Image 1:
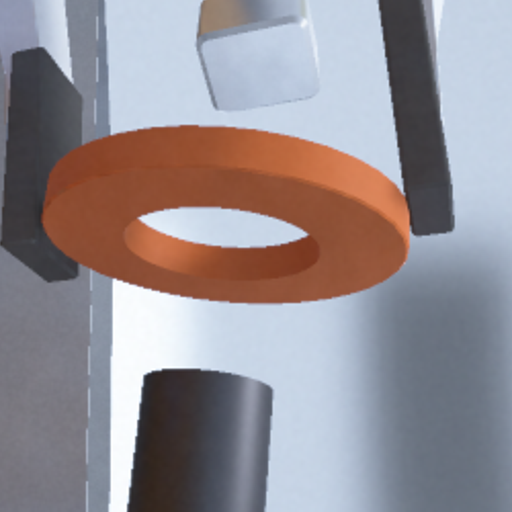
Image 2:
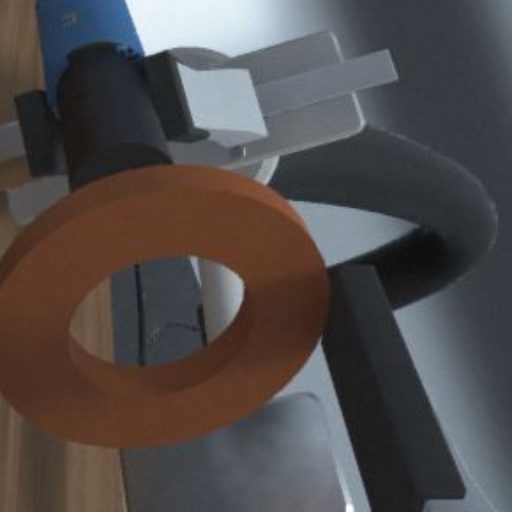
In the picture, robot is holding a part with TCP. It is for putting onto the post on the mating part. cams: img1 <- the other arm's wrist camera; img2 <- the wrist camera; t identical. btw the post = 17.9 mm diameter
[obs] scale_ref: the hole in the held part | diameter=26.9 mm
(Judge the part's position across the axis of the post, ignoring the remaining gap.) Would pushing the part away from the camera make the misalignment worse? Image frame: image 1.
No
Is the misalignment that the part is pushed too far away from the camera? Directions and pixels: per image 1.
No
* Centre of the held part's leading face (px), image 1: (220,247)
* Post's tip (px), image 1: (207,385)
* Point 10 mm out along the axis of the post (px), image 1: (214,315)
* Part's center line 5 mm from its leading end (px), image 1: (223,213)
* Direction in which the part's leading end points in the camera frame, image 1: [-0.12, 0.92, -0.38]
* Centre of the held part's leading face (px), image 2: (155,300)
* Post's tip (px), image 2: (124,188)
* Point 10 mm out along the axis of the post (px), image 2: (135,230)
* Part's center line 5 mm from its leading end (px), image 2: (162,327)
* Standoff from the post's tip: 17 mm
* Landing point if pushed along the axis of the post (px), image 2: (135,220)
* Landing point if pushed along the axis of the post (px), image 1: (208,373)
